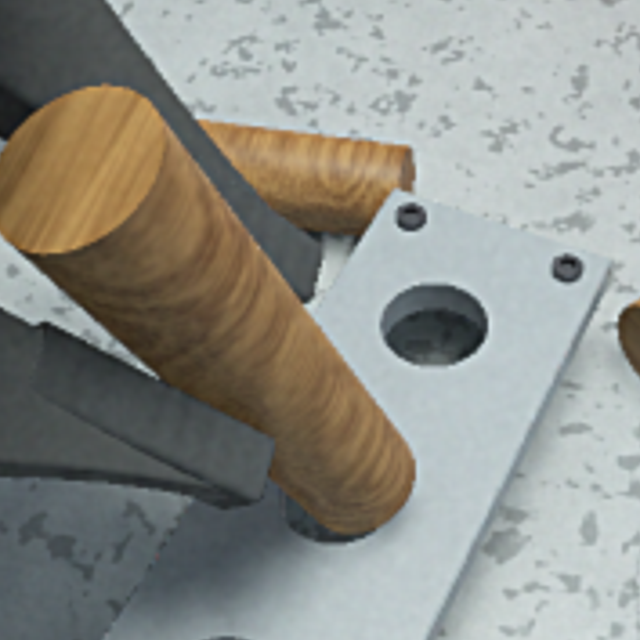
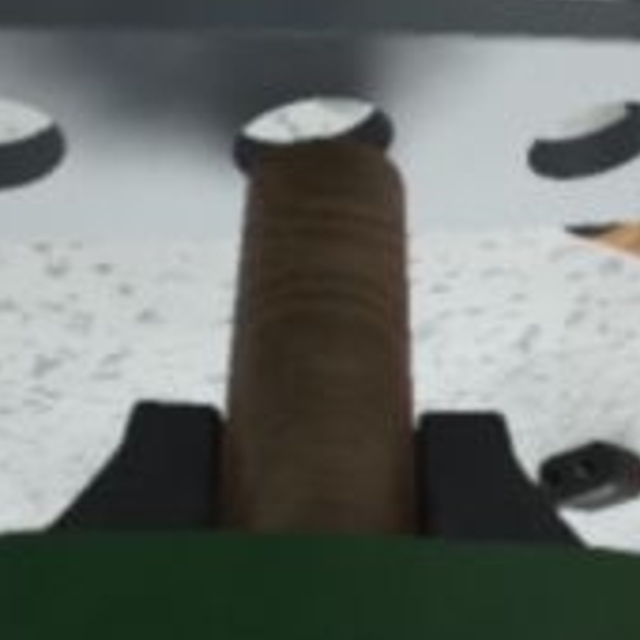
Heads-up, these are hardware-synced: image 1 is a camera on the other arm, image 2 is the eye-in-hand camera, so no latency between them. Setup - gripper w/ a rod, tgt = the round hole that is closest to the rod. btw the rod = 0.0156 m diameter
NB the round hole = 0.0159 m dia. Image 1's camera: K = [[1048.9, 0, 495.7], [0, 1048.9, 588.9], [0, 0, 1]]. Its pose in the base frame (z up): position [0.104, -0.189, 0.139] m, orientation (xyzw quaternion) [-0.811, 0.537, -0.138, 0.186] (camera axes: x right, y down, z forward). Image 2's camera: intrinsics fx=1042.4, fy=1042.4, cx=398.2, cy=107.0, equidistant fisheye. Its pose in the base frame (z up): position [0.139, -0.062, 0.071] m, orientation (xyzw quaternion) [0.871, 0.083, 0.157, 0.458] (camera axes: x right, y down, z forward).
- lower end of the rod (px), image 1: (359, 478)
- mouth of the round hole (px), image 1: (337, 492)
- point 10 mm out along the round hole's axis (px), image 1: (328, 450)
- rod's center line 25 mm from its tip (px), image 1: (274, 385)
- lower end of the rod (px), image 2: (325, 193)
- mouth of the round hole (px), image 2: (313, 146)
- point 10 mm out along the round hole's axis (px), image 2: (330, 238)
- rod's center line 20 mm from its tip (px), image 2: (320, 365)
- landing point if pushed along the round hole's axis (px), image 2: (319, 162)
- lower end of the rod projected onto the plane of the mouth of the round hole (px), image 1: (361, 492)
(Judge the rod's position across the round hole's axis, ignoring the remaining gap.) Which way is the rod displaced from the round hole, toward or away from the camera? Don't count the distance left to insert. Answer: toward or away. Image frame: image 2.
away
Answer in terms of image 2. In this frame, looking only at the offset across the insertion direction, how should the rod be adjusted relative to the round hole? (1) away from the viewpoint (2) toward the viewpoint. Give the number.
2
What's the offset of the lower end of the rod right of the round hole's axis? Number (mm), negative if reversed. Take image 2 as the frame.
0
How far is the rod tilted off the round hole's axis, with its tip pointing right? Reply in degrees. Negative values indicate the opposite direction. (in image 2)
9
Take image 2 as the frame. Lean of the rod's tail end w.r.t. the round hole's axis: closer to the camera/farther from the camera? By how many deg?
15 deg closer
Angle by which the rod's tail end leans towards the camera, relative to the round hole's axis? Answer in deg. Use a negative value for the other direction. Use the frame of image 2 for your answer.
15
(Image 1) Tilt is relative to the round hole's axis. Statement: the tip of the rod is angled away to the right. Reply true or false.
true
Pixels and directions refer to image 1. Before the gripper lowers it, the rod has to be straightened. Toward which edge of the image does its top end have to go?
Right
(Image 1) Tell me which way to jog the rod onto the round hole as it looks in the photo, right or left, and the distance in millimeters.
Left, 3 millimeters
